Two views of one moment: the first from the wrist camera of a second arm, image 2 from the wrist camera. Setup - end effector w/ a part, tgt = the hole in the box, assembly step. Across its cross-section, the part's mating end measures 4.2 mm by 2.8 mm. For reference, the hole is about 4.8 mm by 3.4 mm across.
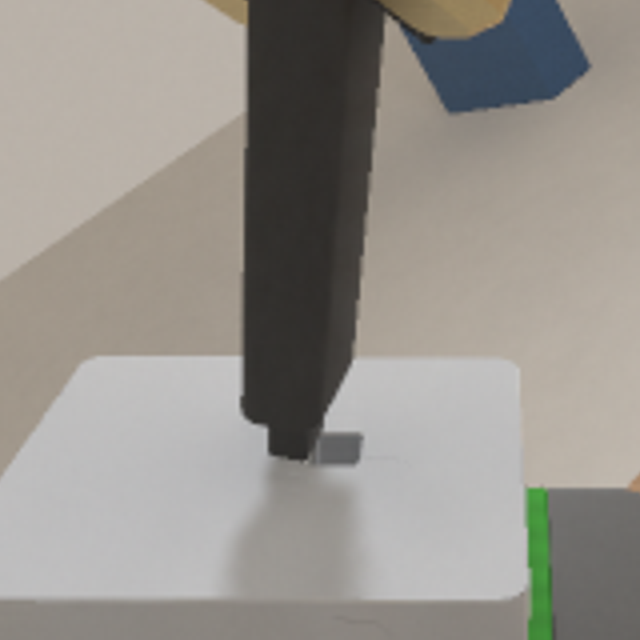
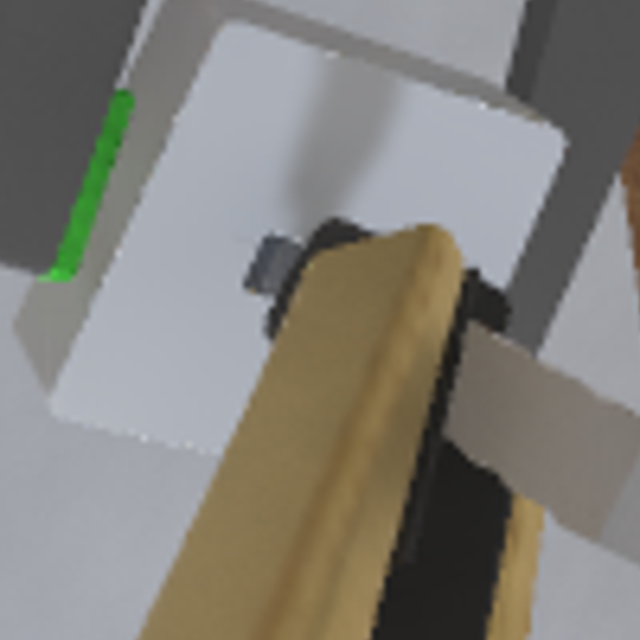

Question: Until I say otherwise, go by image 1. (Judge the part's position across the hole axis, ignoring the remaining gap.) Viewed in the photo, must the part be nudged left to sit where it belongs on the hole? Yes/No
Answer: No

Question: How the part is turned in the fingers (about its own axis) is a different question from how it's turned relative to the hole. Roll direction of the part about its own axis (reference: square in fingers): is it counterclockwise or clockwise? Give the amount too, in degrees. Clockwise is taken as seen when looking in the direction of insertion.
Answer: Hard to tell from this view: probably between 4° counterclockwise and 33° counterclockwise. I'd look again from closer, or from another side.

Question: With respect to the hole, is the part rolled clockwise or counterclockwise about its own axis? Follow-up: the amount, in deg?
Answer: Hard to tell from this view: probably between 30° clockwise and 1° clockwise. A closer look or another angle would help.

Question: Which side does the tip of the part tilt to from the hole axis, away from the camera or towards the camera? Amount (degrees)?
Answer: 9° away

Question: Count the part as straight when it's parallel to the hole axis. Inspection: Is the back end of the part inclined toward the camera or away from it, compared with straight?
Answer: The back end is inclined 9° toward the camera.

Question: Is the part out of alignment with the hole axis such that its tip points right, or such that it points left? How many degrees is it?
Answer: 4° left

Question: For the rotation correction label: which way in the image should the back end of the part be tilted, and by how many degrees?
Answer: Left, 4°
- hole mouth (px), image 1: [335, 448]
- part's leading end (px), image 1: [295, 441]
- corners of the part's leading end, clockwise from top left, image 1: [285, 420], [324, 427], [306, 463], [265, 455]
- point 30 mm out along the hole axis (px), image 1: [327, 5]
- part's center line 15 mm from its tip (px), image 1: [307, 242]
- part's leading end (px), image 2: [303, 276]
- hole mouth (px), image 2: [272, 265]
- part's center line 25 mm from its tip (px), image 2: [396, 336]
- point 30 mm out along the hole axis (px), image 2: [394, 407]
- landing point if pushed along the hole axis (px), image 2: [301, 274]
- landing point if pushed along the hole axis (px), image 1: [296, 448]
